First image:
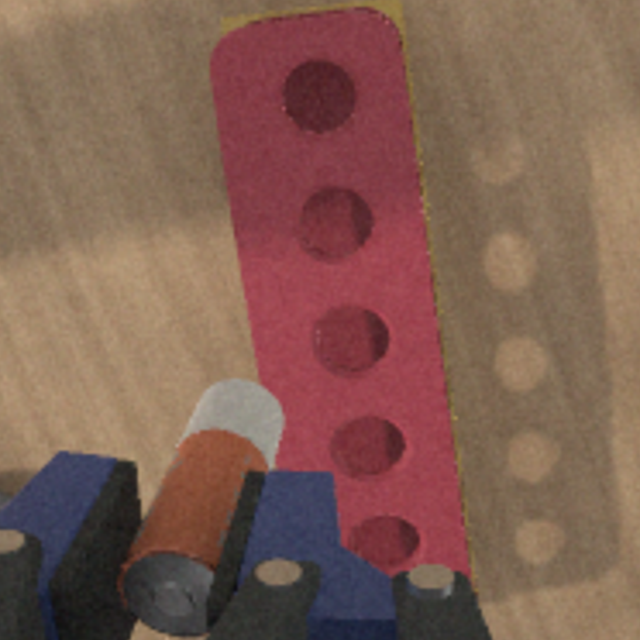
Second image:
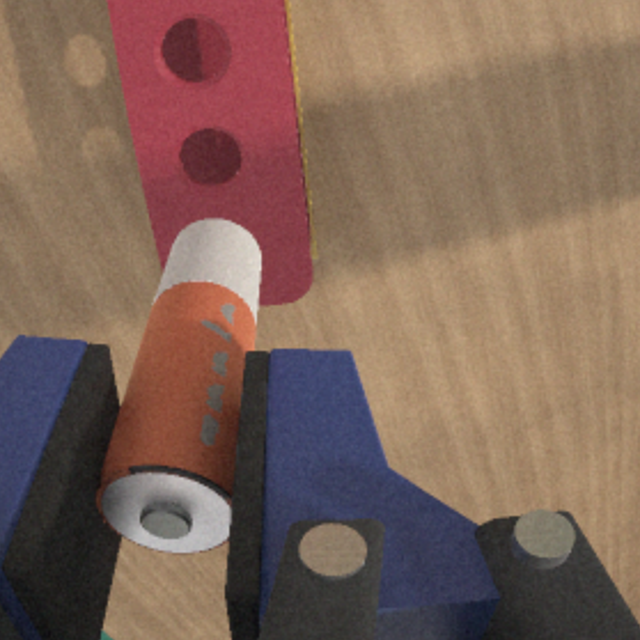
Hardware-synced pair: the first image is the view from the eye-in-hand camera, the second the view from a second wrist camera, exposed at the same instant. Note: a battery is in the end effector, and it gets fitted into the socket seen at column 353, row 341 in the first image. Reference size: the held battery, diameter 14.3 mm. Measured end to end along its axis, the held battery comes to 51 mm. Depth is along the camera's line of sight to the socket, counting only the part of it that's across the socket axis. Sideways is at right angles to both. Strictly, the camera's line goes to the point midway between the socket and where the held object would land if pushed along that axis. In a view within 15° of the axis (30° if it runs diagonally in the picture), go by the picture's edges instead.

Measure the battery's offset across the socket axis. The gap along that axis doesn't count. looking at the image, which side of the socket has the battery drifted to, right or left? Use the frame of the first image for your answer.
left
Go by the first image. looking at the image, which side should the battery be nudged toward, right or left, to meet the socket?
right
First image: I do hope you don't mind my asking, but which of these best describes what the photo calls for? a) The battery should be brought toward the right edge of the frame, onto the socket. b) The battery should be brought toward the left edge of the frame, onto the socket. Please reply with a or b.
a
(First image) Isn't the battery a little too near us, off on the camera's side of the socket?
Yes
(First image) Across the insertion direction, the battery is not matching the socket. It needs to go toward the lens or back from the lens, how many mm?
Back from the lens, 12 mm.
